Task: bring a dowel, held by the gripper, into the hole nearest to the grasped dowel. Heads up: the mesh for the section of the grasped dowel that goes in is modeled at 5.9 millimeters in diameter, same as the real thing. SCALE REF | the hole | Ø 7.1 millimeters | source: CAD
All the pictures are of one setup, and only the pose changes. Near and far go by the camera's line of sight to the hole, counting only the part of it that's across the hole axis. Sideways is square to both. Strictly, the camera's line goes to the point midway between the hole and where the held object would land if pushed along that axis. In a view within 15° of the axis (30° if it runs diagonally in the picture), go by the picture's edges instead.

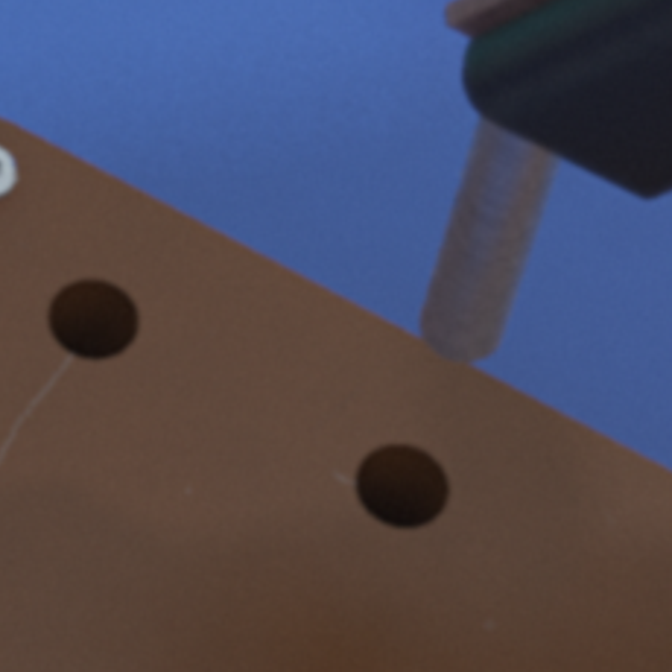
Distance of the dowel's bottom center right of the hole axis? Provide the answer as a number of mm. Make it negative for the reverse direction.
0
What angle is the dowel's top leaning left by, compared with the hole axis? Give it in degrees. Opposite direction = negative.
1.2
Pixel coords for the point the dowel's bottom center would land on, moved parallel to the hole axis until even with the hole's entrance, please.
(402, 490)

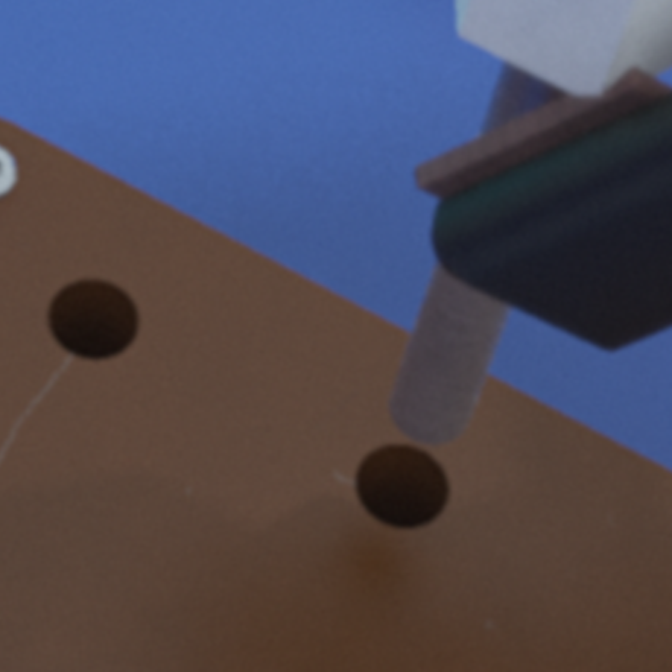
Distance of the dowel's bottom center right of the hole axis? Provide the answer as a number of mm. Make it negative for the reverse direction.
0
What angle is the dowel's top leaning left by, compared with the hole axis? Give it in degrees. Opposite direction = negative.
0.0
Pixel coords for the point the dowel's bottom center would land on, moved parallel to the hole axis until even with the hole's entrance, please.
(402, 486)

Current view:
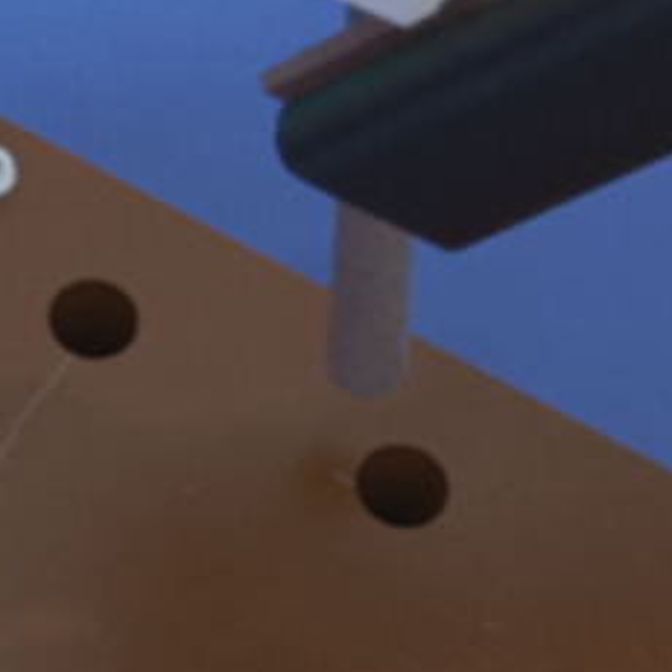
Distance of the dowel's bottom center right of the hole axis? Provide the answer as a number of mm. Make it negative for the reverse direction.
-5
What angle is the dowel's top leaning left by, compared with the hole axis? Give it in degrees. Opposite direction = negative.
6.5
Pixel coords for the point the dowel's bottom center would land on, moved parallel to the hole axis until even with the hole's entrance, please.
(347, 422)

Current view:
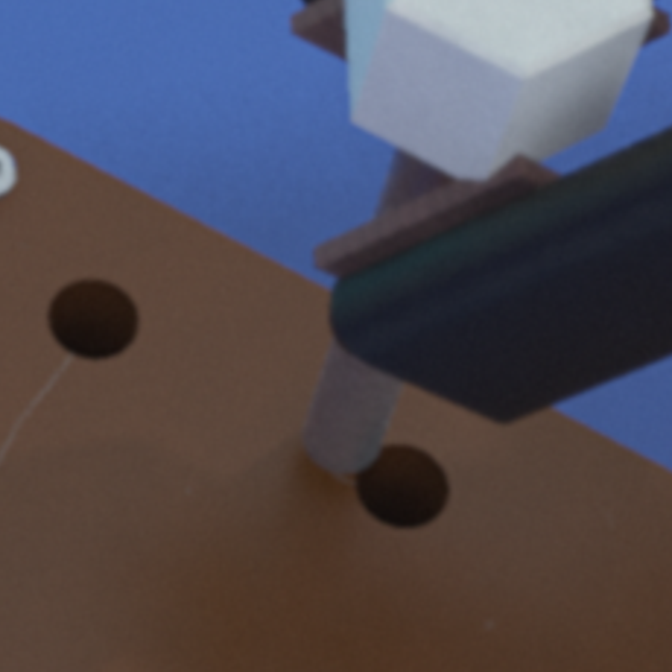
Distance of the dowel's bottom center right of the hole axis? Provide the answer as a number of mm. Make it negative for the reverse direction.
-5
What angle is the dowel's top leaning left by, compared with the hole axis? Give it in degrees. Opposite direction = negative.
-0.7
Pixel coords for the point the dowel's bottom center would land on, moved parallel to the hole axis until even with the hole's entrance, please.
(336, 452)

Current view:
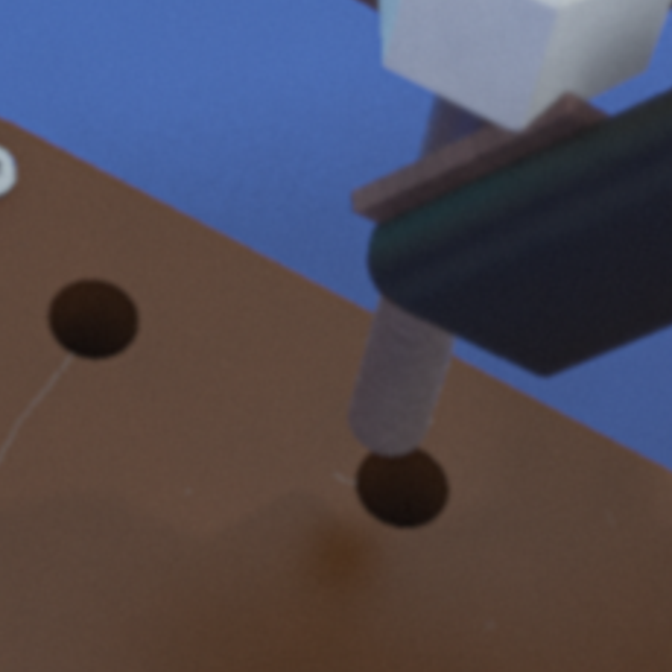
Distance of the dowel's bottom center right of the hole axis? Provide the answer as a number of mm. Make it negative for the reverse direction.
-3
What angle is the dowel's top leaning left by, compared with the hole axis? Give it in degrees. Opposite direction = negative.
1.0
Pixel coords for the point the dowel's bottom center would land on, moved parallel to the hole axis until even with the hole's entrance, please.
(364, 487)

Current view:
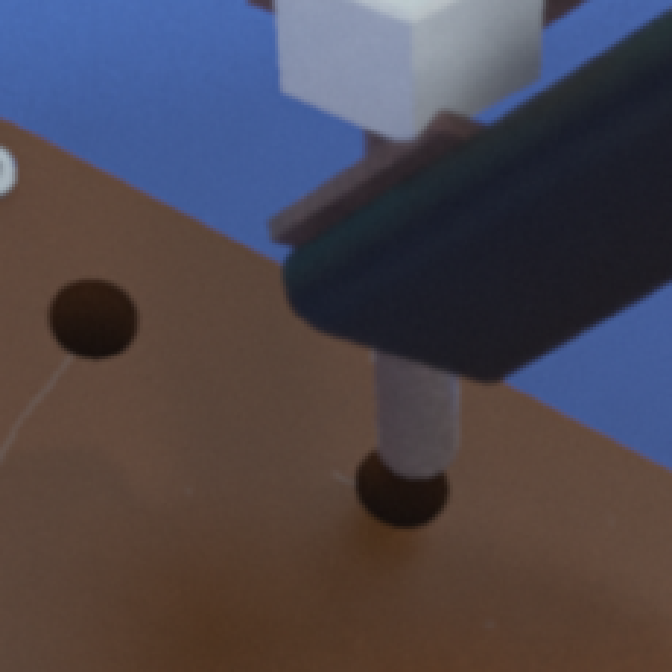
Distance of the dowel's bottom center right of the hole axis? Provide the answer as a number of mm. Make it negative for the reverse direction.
0
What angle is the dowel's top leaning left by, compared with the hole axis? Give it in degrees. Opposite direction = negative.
8.9
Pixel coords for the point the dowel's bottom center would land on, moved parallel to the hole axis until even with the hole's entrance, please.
(401, 486)

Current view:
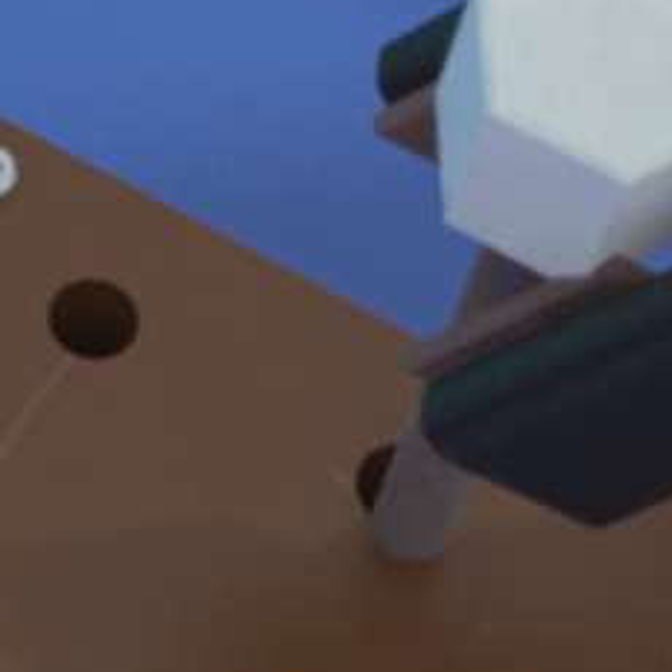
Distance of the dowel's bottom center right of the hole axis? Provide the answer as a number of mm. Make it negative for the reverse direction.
2
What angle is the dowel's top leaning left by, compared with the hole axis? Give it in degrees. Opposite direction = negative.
-1.2
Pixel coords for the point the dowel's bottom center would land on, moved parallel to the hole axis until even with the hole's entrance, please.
(408, 530)
